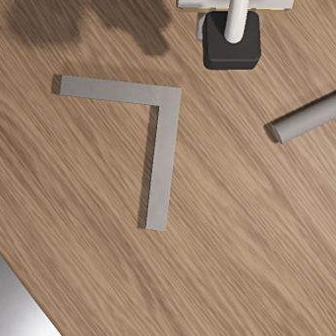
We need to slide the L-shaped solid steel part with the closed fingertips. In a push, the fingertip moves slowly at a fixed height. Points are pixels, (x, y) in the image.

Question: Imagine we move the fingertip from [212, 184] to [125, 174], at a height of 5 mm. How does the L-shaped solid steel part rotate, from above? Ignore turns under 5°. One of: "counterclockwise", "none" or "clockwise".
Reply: clockwise
